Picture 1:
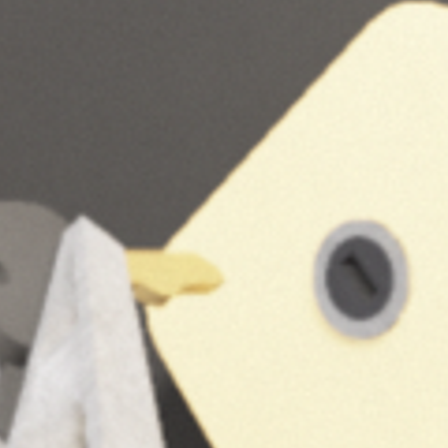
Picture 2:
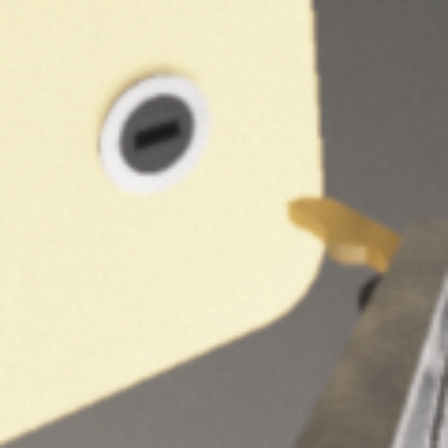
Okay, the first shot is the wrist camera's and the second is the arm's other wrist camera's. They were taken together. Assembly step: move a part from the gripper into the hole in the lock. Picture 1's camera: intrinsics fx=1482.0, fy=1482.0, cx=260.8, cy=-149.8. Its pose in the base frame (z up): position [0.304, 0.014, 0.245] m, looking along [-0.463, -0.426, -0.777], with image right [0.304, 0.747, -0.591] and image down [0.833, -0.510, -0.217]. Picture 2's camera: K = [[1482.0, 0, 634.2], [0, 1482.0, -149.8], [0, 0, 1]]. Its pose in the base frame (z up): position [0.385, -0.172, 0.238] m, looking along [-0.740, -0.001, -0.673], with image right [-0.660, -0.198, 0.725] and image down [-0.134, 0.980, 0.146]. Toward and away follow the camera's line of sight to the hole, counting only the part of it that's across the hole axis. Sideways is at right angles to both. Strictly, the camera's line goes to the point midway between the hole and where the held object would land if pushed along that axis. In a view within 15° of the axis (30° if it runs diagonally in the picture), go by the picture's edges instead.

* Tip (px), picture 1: (216, 279)
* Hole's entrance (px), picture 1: (359, 277)
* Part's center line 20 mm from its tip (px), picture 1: (125, 280)
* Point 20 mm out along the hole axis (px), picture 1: (288, 278)
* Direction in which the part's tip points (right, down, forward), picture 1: [0.59, 0.22, 0.78]
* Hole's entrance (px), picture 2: (157, 134)
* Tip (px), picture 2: (293, 207)
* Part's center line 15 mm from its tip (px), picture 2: (356, 242)
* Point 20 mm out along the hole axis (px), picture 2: (224, 171)
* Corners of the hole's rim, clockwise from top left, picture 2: (133, 133), (179, 118), (180, 135), (135, 151)
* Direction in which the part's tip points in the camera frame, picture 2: [-0.73, -0.15, 0.67]
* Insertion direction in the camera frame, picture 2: [-0.72, -0.15, 0.67]
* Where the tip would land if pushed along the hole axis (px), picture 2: (157, 134)
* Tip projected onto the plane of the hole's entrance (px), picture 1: (358, 277)
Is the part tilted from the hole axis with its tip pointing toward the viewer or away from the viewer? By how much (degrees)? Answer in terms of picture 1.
0°
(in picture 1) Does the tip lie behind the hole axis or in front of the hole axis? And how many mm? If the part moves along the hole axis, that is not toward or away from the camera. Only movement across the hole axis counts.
0.1 mm behind
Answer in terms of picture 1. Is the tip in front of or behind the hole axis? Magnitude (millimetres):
0.1 mm behind
